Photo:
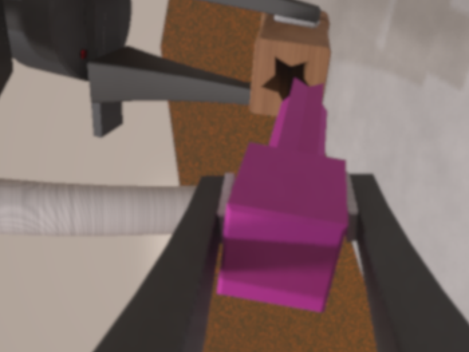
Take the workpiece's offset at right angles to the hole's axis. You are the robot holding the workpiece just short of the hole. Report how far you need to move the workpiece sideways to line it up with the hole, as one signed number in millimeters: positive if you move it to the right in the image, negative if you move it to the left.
-7.1 mm
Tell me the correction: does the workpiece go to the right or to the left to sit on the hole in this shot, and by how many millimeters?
To the left, 7.1 millimeters
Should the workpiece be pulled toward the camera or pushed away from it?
pulled
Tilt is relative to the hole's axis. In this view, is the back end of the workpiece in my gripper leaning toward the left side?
Yes
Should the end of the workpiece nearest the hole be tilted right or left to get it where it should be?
left
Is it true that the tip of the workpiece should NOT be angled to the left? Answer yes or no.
no
